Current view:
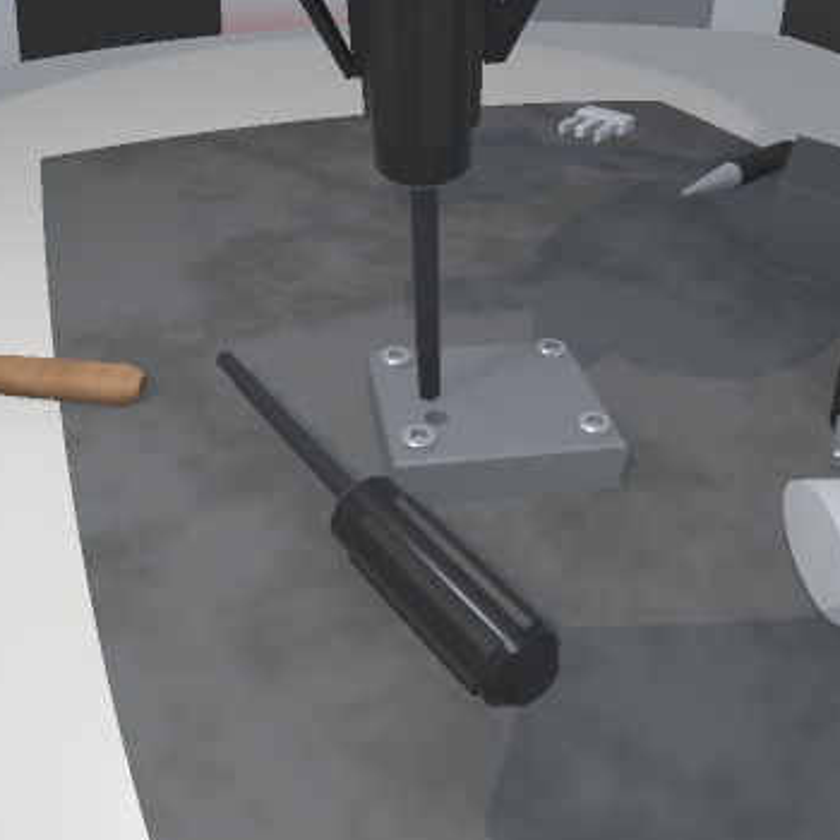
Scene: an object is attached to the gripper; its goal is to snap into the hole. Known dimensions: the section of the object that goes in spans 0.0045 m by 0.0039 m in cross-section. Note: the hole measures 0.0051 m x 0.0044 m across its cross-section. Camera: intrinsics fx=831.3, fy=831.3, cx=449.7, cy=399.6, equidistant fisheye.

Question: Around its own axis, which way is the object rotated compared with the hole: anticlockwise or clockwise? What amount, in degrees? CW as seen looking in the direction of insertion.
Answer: Hard to tell from this view: probably between 8° clockwise and 33° anticlockwise. I'd look again from closer, or from another side.
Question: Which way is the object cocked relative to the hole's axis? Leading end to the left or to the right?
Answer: right
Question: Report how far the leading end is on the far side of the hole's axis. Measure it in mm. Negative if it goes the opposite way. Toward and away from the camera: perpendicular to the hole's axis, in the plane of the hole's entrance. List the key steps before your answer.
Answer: Leading end at (429, 393), hole at (436, 417)
Gap along the axis ≈ 2.2 mm
Pushed straight in, it lands at (428, 402)
Its miss has a component of 15.0 px further from the camera
Scale that way ≈ 2.97 px/mm
Offset = 15.0 / 2.97 = 5.1 mm
Answer: 5.1
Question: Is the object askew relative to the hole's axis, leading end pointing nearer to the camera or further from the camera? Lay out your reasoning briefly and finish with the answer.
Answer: If it were straight, the object would be seen about 56° from end-on
It's seen about 36° from end-on
Its top leans 56 - 36 = 20° nearer to the camera, so its leading end points further from the camera
Answer: further
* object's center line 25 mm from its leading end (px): (427, 308)
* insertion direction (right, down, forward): [-0.06, 0.82, 0.57]
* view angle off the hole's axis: 54°
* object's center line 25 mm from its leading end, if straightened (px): (435, 278)
